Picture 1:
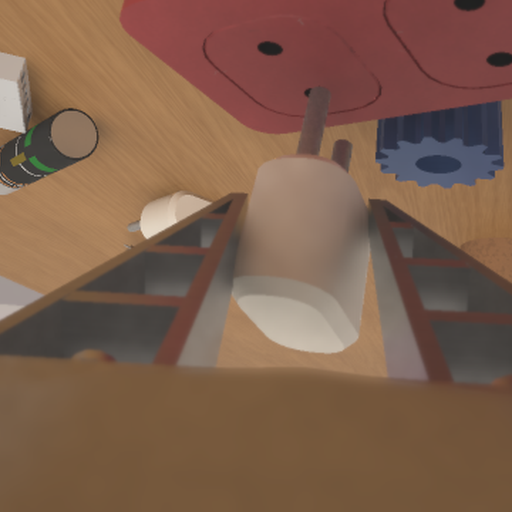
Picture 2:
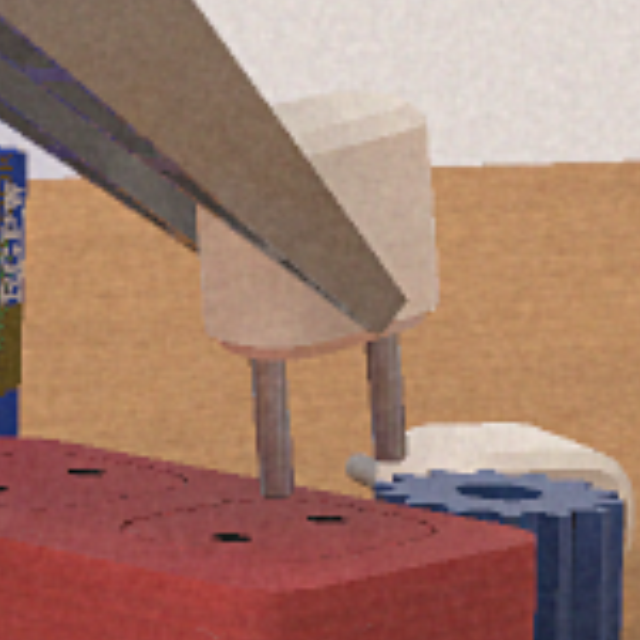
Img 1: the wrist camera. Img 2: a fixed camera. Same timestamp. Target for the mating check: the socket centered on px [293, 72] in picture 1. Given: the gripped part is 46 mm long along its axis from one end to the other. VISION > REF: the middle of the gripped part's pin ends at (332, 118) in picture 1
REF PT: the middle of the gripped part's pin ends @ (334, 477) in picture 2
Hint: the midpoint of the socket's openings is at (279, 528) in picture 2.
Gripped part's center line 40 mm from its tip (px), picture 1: (298, 292)
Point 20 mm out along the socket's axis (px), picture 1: (282, 159)
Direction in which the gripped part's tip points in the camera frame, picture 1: [0.20, -0.78, 0.59]
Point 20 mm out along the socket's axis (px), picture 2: (284, 363)
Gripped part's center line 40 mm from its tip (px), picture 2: (311, 163)
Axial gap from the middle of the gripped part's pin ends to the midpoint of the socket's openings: 4.3 mm
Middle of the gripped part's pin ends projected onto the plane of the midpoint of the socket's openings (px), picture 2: (334, 512)
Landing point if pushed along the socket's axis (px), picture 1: (334, 101)
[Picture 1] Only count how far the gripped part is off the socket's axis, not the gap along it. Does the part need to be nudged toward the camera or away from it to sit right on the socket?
Toward it
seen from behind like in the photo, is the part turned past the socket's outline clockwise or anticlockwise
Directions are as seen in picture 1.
clockwise
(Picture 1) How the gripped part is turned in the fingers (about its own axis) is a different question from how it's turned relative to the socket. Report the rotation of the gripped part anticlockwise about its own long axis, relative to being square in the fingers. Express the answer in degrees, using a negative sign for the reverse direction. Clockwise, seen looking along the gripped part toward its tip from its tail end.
18.1
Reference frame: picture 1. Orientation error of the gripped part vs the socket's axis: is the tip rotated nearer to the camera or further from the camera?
Further
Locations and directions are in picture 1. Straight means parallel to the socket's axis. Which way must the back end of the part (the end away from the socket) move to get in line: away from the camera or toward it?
Away from the camera
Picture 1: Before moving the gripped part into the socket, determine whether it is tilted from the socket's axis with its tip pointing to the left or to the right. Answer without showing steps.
Right
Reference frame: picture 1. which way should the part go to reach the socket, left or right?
left
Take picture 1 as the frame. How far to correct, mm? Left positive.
9.4 mm
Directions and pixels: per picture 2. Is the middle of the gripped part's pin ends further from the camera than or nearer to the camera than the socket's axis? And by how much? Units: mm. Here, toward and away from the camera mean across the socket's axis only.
Further, 12.5 mm
